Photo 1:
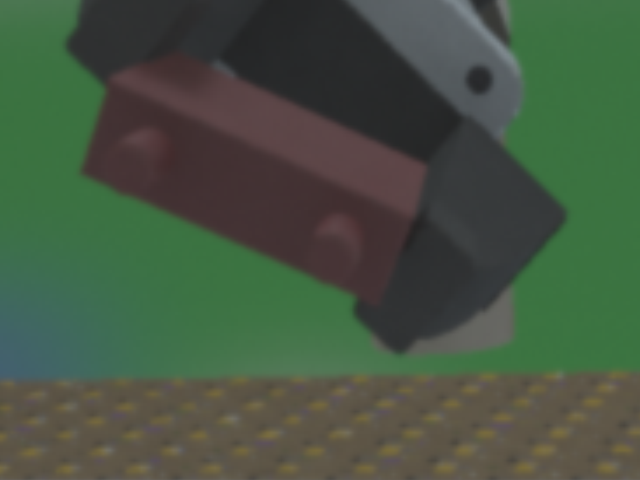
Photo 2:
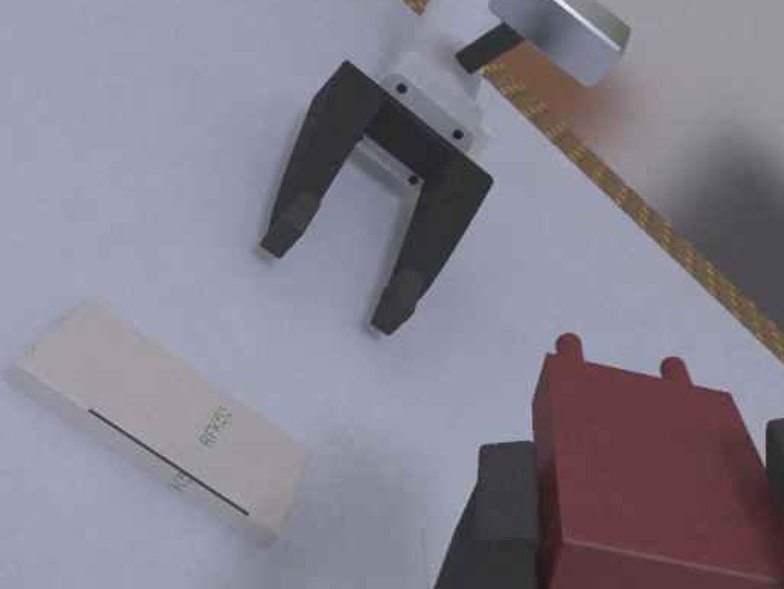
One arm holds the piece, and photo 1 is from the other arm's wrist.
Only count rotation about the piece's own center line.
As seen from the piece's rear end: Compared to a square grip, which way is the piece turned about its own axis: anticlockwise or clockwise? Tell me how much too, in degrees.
clockwise, 19°
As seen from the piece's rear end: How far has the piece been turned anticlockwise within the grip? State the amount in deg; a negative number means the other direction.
-19
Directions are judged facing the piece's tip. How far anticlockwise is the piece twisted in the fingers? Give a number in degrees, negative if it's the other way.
19
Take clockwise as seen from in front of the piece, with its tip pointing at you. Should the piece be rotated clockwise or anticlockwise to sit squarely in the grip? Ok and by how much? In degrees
clockwise, 19°
